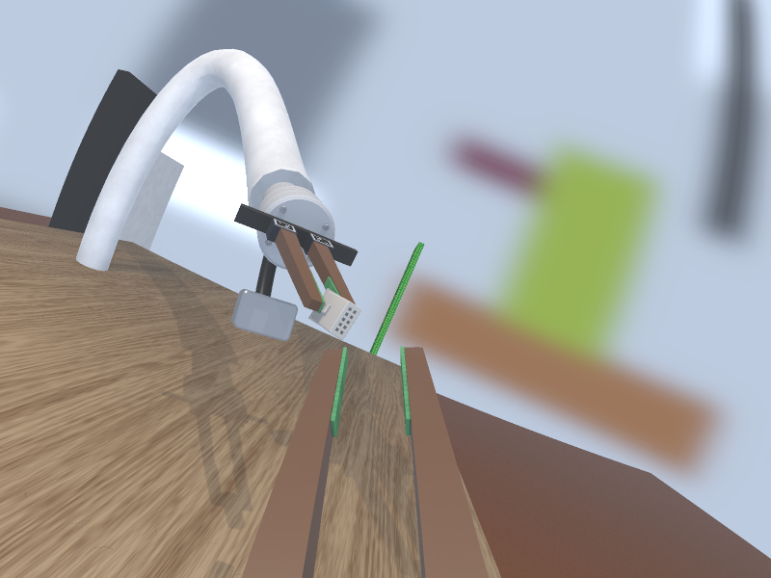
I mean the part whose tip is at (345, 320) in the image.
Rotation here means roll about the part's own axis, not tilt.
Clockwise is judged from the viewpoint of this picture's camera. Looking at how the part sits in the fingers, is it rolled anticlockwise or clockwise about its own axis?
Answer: clockwise
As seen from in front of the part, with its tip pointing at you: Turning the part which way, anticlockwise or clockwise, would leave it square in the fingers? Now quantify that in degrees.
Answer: anticlockwise, 13°
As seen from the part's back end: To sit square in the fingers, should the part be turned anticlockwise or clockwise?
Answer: clockwise
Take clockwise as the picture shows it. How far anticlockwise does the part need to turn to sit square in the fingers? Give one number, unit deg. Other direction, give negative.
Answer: 13
